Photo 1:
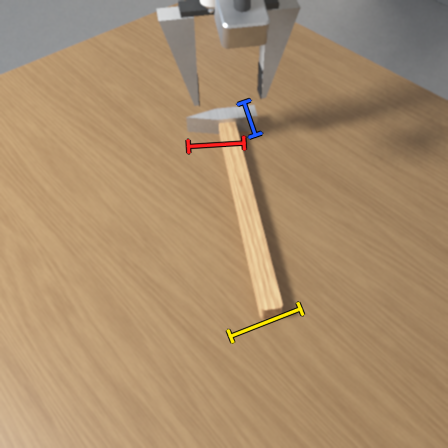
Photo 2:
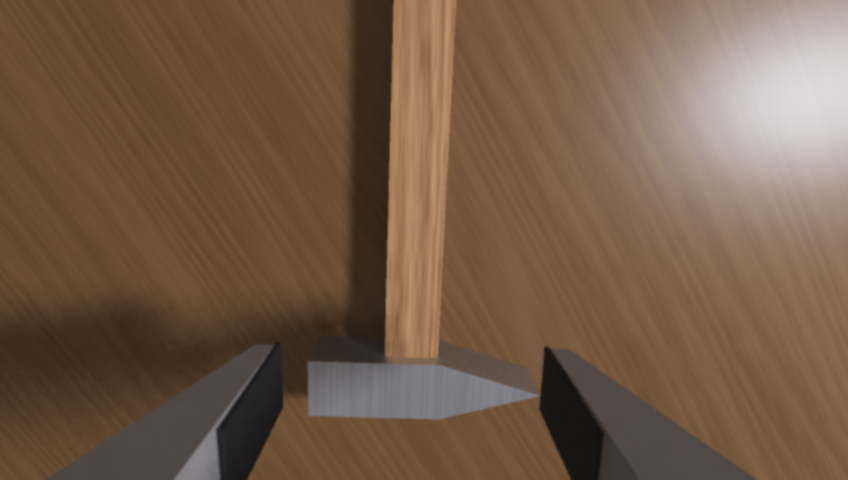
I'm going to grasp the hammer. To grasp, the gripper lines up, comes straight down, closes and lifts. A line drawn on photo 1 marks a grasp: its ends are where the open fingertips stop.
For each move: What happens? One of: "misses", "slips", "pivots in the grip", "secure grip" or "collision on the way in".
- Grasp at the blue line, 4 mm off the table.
secure grip
